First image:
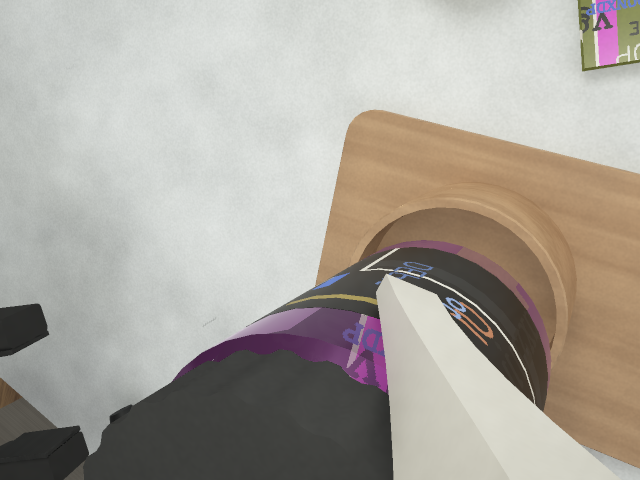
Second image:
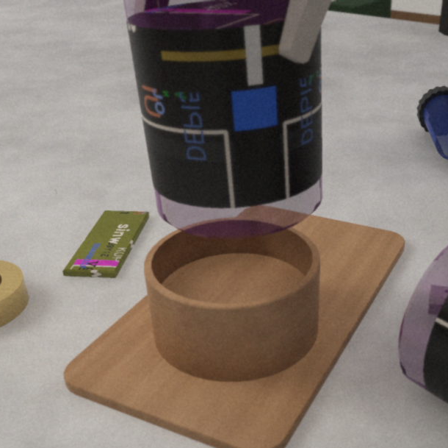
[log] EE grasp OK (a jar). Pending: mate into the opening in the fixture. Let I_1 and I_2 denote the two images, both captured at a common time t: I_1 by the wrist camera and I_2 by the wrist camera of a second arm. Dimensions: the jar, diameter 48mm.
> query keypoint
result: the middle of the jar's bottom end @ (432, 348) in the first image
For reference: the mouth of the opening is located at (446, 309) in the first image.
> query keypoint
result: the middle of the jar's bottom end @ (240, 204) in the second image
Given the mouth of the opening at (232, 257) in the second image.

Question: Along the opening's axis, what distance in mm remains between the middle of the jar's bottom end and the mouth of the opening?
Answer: 17.4 mm
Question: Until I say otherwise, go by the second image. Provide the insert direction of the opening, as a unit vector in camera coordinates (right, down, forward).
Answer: [0.02, 0.84, 0.55]
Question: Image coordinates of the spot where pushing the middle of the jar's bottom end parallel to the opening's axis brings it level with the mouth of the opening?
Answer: (242, 255)
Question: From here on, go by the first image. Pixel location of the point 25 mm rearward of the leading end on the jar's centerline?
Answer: (396, 396)
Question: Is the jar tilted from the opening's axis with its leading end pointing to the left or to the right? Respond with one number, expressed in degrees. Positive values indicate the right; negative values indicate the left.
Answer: -1
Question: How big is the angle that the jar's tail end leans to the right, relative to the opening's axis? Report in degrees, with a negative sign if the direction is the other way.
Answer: +1
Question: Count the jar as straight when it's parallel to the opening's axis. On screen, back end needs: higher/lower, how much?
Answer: Lower, 2°
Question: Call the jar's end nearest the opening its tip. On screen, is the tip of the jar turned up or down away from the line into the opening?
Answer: down
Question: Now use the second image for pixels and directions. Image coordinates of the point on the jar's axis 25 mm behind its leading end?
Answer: (233, 119)
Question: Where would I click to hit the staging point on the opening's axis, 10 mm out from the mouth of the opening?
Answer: (230, 228)
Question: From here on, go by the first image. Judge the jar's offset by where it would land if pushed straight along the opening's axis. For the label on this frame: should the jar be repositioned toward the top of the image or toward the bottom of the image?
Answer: Top
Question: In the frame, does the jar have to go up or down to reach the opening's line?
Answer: It has to go up in the frame.
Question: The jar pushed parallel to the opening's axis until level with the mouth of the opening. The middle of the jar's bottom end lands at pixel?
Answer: (452, 321)
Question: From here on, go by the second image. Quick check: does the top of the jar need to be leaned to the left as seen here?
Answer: No.
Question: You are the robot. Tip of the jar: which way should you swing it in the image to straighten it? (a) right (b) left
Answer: b
